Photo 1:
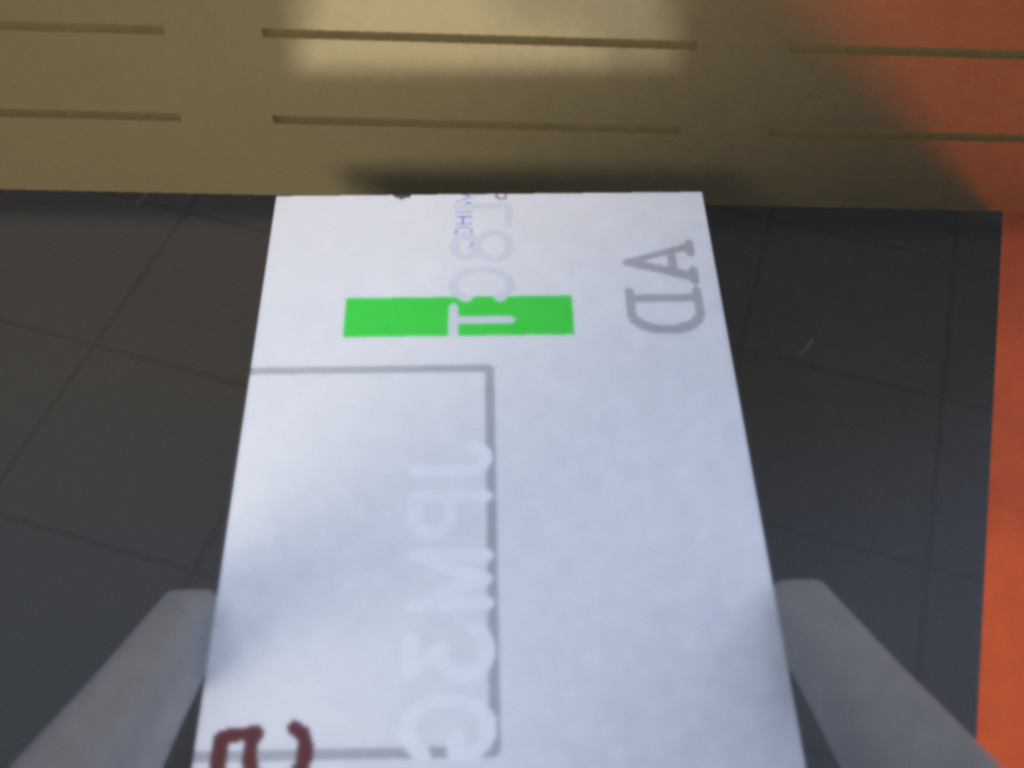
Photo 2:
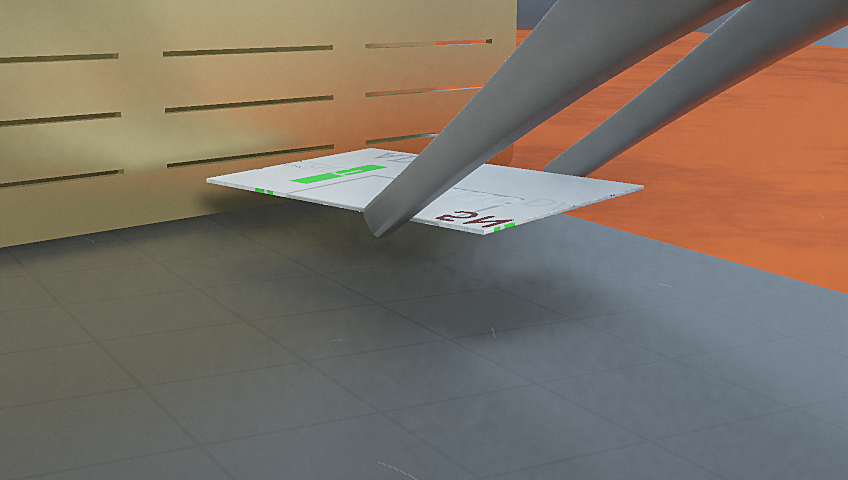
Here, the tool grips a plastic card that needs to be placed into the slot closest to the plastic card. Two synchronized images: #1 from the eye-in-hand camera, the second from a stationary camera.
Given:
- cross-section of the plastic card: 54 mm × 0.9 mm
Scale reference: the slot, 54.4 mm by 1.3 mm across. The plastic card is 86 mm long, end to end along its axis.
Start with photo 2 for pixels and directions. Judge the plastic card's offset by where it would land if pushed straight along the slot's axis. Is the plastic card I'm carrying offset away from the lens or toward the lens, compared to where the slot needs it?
It's offset away from the lens.

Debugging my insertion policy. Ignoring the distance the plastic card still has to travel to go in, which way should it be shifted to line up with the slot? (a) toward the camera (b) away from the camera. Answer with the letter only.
a

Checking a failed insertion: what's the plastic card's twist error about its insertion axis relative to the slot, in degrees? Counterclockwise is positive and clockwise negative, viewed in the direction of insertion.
2°

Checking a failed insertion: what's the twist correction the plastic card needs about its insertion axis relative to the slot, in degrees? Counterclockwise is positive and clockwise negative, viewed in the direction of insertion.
-2°

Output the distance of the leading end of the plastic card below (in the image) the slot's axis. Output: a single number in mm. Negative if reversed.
0

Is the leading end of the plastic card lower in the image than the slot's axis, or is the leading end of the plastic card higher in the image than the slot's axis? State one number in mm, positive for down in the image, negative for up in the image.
0

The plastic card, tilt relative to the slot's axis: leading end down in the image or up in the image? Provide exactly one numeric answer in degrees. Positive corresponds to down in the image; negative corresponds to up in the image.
0
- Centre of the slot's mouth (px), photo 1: (478, 124)
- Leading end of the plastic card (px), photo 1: (489, 195)
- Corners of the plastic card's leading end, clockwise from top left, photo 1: (287, 195), (690, 191), (689, 196), (288, 200)
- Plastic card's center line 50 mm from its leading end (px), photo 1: (495, 526)
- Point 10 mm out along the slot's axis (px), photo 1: (478, 174)
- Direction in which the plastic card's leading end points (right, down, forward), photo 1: [-0.02, -0.77, 0.64]
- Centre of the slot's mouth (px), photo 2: (255, 155)
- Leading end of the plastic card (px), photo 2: (293, 163)
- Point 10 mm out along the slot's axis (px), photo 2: (281, 159)
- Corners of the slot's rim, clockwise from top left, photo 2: (170, 163), (331, 144), (331, 149), (170, 168)
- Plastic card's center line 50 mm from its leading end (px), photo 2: (440, 187)
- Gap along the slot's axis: 13 mm
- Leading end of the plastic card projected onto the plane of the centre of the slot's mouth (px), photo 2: (260, 158)
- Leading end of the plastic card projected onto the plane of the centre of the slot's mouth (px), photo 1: (488, 129)
